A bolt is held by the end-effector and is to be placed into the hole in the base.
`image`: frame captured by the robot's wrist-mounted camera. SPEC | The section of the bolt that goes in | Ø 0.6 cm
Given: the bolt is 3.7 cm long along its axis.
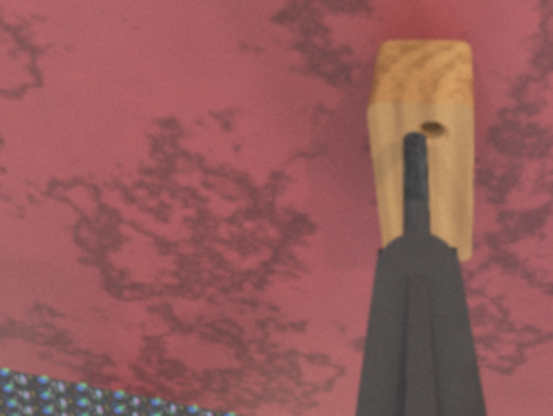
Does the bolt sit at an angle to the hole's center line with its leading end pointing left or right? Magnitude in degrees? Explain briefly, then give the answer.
Leading end at (414, 139)
20 mm back along its center line: (416, 211)
If it were straight, that would be at (409, 211)
The difference has a component of 6.9 px right
At about 4.75 px/mm, that's 6.9 / 4.75 = 1.5 mm
Its rear end leans asin(1.5 / 20) = 4° that way, so its leading end points left
=> 4° left
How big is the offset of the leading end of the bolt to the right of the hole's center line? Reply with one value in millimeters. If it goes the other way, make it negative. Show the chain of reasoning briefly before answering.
Leading end at (414, 139), hole at (431, 134)
Gap along the axis ≈ 5.4 mm
Pushed straight in, it lands at (416, 123)
Its miss has a component of 16.3 px left
Scale that way ≈ 4.0 px/mm
Offset = 16.3 / 4.0 = 4.1 mm
=> -4.1
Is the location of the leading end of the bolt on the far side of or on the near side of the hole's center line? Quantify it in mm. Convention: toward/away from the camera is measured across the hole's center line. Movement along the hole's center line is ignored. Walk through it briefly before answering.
Leading end at (414, 139), hole at (431, 134)
Gap along the axis ≈ 5.4 mm
Pushed straight in, it lands at (416, 123)
Its miss has a component of 10.2 px to the near side
Scale that way ≈ 2.85 px/mm
Offset = 10.2 / 2.85 = 3.6 mm
=> 3.6 mm to the near side
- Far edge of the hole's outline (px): (431, 143)
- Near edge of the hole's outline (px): (432, 125)
